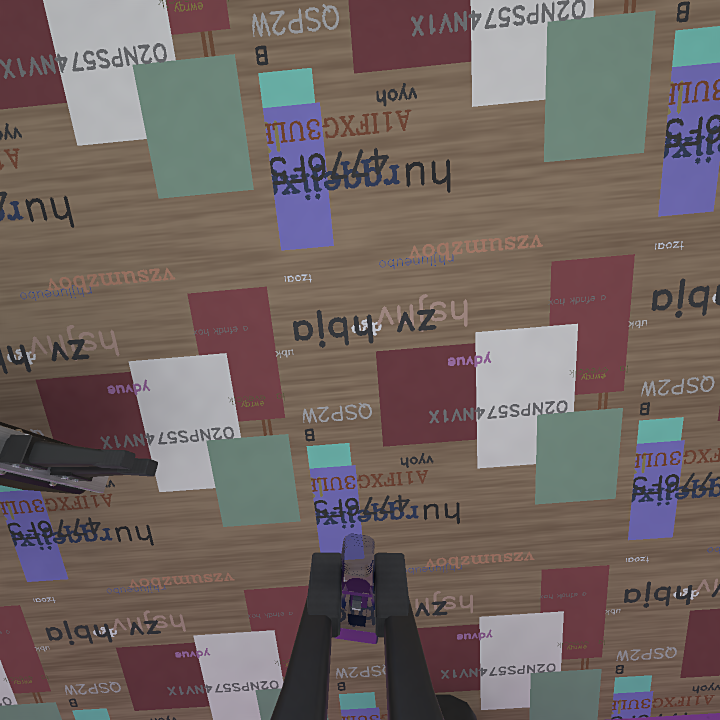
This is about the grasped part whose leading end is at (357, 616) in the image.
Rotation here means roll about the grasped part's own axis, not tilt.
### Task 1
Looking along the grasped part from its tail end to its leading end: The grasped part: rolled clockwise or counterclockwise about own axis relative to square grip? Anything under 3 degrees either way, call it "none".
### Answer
clockwise
